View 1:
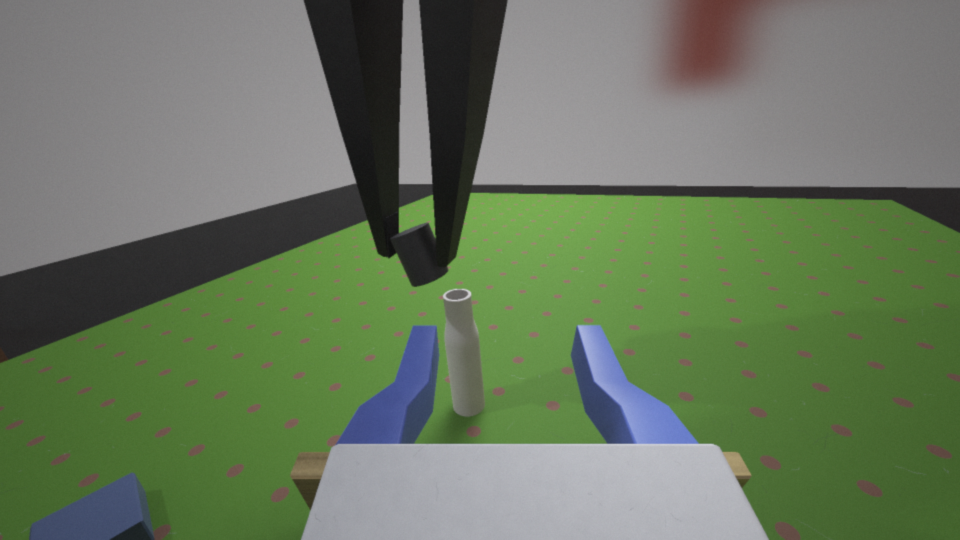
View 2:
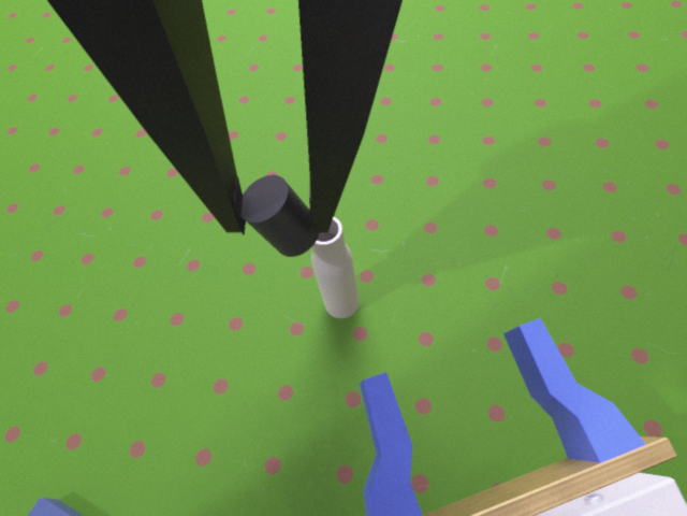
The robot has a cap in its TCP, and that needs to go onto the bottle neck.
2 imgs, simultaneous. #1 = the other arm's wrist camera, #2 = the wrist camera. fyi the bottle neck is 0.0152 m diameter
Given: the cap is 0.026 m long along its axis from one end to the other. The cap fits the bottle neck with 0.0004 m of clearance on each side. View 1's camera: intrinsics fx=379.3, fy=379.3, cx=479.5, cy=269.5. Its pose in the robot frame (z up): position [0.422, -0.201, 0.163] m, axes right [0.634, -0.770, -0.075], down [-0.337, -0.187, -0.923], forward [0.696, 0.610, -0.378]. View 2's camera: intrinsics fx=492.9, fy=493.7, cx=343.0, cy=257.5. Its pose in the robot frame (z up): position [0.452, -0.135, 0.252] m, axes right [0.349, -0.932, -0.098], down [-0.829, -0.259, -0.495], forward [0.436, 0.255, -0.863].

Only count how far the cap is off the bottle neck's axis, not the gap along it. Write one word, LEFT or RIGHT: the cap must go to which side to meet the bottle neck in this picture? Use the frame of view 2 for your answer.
RIGHT
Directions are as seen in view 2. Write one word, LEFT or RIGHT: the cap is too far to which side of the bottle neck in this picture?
LEFT
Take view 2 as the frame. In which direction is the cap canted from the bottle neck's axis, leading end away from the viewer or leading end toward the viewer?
toward
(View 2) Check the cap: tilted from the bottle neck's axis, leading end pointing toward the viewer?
yes
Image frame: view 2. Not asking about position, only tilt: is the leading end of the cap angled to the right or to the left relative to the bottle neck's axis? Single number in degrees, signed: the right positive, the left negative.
+17
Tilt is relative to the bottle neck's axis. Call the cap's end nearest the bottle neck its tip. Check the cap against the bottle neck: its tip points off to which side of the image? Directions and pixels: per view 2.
Right
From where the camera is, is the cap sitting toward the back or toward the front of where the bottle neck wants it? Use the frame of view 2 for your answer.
front
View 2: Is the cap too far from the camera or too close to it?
Too close to the camera, by 8 mm.
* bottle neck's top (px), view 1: [457, 294]
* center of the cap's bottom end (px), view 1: [430, 277]
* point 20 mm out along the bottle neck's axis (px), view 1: [453, 259]
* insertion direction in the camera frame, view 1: [0.08, 0.92, 0.38]
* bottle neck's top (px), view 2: [324, 229]
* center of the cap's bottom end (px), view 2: [297, 234]
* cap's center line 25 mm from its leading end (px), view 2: [264, 199]
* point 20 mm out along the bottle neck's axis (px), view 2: [317, 202]
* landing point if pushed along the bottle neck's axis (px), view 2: [303, 252]
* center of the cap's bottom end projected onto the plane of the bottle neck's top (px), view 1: [433, 302]
